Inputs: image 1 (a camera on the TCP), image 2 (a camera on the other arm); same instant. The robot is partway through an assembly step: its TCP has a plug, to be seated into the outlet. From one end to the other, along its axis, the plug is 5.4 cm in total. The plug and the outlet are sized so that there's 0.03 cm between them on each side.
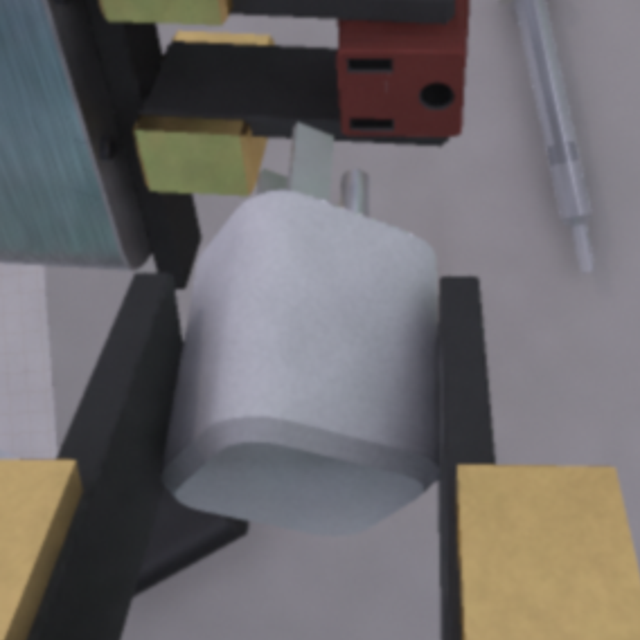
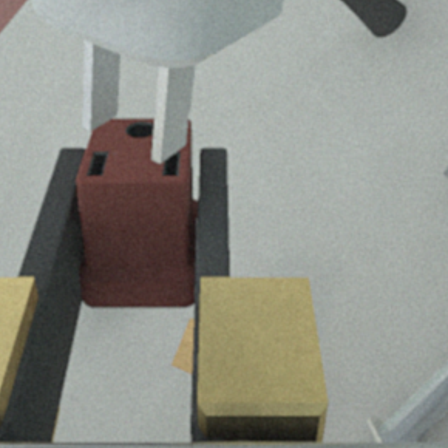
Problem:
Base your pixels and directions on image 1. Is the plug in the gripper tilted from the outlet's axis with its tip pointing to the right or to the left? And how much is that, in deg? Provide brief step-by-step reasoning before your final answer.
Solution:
Tip at (324, 164)
50 mm back along its center line: (301, 460)
If it were straight, that would be at (294, 439)
The difference has a component of 6.4 px to the right
At about 7.98 px/mm, that's 6.4 / 7.98 = 0.8 mm
Its rear end leans asin(0.8 / 50) = 1° that way, so its tip points to the left
Answer: Left, 1°
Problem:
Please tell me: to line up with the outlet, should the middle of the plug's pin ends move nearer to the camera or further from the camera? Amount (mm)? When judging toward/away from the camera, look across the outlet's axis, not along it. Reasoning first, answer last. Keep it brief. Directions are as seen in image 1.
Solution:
Image 1: tip at (324, 164), outlet at (401, 96)
Image 2: tip at (154, 124), outlet at (137, 146)
Let g be the gap along the axis, d the offset away from image 1's camera, and s the offset to the right in image 1
s ≈ -12.0 mm
In image 1 it looks 11.3 mm out along the axis: 0.63 g + 0.78 d + 0.05 s = 11.3
In image 2 it looks 3.2 mm out along the axis: 0.84 g - 0.12 d + 0.53 s = 3.2
Solving: g = 12.2 mm, d = 5.4 mm
Answer: Nearer, 5.4 mm
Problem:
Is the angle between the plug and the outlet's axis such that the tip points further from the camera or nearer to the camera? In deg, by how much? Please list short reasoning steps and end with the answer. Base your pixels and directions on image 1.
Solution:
If it were straight, the plug would be seen about 43° from end-on
It's seen about 50° from end-on
Its rear end leans 50 - 43 = 7° further from the camera, so its tip points nearer to the camera
Answer: Nearer, 7°
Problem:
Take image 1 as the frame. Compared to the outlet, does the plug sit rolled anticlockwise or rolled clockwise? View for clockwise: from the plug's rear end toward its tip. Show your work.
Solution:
Across its tip, its midline runs from (278, 146) to (368, 181)
Matched to the outlet, that would run from (273, 164) to (374, 164)
So it's rolled about 31° clockwise
Answer: Clockwise
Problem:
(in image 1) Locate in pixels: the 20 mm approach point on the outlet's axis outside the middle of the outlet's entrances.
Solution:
(399, 178)
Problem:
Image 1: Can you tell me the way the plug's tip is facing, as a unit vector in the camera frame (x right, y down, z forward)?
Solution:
[0.00, -0.76, 0.65]
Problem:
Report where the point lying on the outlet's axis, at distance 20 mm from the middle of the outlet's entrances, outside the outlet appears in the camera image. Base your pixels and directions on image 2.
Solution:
(131, 45)
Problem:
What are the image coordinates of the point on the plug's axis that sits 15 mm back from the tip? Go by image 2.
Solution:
(161, 35)
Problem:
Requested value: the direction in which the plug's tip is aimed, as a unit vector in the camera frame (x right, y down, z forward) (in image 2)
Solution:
[-0.11, 0.89, 0.45]
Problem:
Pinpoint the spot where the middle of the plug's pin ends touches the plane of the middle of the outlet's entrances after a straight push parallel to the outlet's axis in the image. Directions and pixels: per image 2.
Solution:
(157, 188)
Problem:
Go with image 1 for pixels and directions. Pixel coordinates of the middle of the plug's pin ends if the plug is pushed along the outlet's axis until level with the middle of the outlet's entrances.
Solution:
(329, 116)
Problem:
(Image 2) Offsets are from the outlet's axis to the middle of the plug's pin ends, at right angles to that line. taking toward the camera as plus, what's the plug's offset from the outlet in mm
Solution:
+12.8 mm
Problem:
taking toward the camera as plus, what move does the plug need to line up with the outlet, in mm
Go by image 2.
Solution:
-12.8 mm
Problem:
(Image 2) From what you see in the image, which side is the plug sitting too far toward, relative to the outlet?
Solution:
The right
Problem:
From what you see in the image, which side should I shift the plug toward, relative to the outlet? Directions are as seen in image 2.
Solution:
The left
